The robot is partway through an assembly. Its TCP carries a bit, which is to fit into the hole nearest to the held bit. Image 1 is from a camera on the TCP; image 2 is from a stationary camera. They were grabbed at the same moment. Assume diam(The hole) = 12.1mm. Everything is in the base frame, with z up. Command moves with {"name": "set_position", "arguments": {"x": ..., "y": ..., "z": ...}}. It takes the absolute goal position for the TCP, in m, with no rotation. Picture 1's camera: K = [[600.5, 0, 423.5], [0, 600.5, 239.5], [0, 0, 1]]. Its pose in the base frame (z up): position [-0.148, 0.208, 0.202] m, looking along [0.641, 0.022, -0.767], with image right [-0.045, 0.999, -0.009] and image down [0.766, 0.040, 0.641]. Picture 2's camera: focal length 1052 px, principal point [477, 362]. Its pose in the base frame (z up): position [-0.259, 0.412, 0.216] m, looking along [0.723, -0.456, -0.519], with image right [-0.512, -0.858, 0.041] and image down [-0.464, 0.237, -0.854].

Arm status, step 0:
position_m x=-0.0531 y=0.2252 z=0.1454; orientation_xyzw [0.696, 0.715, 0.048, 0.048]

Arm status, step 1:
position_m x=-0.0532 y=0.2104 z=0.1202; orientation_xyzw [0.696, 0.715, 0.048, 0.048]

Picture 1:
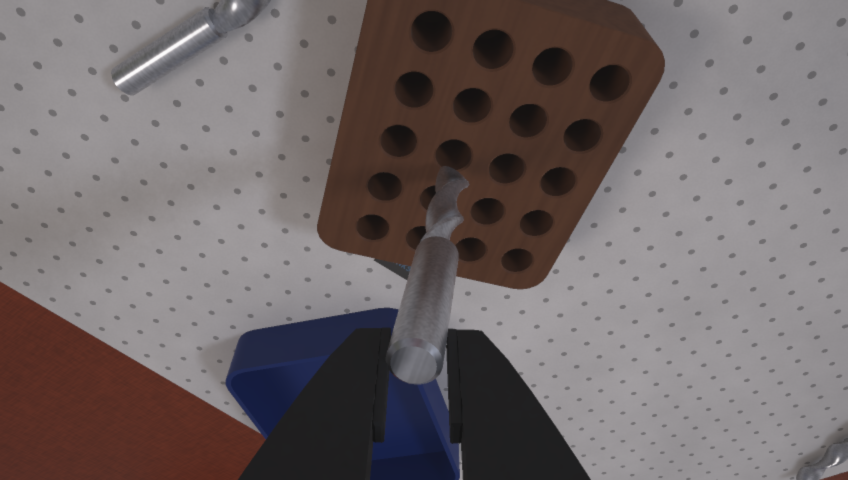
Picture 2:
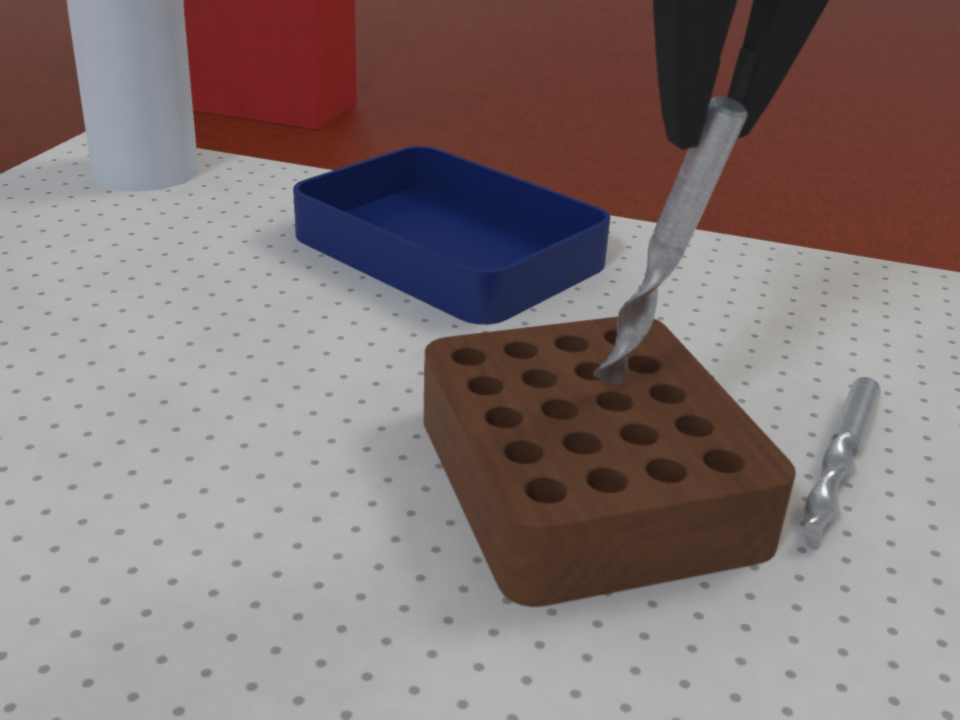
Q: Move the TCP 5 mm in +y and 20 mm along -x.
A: {"name": "set_position", "arguments": {"x": -0.0732, "y": 0.2154, "z": 0.1202}}
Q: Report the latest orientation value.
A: [0.696, 0.715, 0.048, 0.048]
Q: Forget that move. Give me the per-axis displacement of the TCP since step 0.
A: x=-0.0001 y=-0.0148 z=-0.0252
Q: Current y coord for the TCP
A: 0.2104
